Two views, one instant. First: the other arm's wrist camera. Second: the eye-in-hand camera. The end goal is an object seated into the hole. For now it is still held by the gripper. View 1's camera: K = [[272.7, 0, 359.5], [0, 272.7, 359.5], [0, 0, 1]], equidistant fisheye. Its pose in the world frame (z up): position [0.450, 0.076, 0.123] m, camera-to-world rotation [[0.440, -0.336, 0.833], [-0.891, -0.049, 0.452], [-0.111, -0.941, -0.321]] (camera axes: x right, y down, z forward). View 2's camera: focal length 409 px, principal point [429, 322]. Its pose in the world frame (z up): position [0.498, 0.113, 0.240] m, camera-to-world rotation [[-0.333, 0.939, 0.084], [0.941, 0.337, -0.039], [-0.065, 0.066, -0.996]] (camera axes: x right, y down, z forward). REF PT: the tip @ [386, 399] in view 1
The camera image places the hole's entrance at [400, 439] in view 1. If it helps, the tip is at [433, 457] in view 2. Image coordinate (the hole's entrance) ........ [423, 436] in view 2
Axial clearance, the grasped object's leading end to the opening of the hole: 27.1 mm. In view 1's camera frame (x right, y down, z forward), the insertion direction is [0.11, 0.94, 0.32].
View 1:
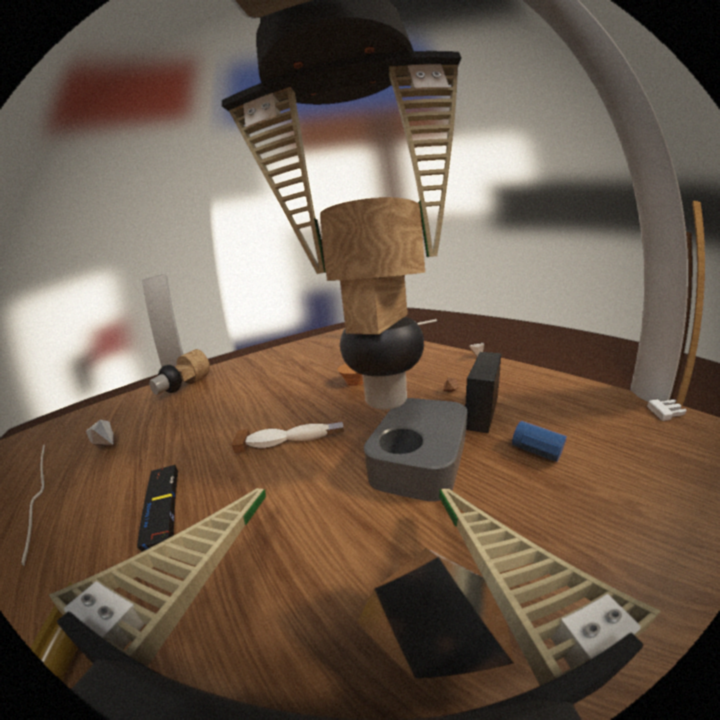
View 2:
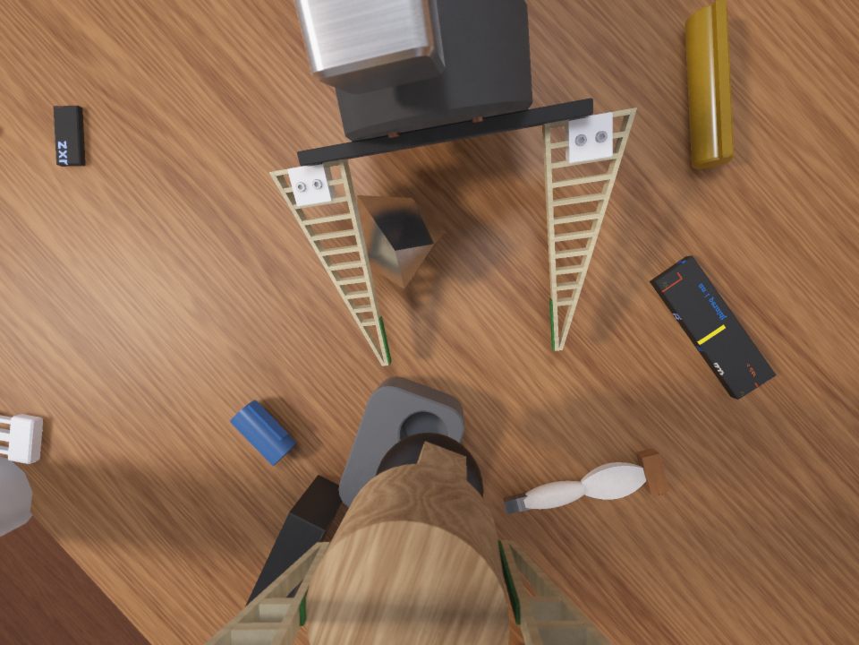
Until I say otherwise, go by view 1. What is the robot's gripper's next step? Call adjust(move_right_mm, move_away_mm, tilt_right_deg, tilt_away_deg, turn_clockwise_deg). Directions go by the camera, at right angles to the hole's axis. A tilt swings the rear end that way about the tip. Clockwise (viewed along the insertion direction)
adjust(6.9, -0.7, -1, 1, 0)
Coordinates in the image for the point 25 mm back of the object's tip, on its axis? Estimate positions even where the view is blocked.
[382, 356]
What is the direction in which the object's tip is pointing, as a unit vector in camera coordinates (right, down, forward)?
[0.10, 0.94, 0.33]
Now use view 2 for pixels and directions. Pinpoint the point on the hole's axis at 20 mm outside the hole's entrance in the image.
[420, 450]
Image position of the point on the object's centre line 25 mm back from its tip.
[429, 480]
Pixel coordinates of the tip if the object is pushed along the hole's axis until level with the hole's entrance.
[436, 437]
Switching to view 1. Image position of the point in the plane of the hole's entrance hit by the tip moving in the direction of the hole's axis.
[389, 439]
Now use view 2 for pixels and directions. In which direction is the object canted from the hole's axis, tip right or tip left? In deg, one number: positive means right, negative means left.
+1
